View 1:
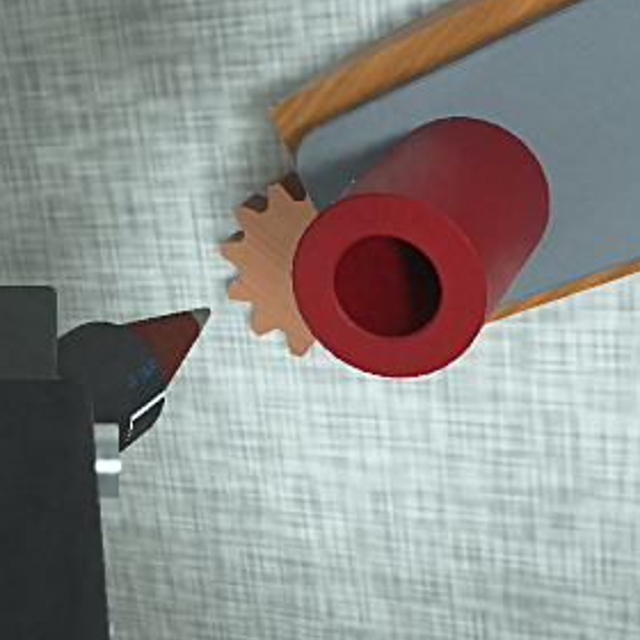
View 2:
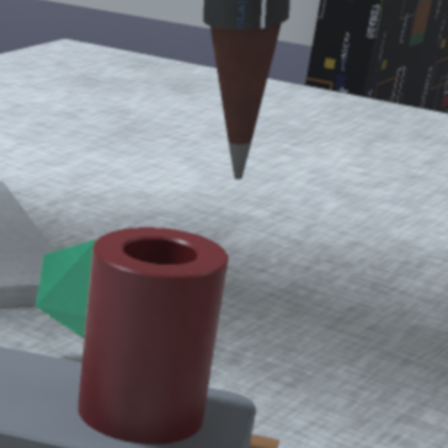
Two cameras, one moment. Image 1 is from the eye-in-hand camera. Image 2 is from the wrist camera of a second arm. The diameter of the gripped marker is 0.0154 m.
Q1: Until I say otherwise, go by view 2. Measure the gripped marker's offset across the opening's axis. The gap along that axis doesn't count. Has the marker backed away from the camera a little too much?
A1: No
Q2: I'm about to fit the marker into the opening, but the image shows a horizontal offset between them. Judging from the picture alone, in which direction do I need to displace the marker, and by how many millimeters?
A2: Left, 13.6 mm.
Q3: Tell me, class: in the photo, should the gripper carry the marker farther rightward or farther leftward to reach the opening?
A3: It should carry it farther leftward.
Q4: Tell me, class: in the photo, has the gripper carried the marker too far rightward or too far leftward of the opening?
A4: It has carried it too far rightward.
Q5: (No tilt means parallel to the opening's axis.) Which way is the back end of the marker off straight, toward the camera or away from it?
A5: Toward the camera, by 4.3°.
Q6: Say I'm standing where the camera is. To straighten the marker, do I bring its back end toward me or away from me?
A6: Away
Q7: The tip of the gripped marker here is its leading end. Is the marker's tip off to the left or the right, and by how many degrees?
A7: The right, 5.7°
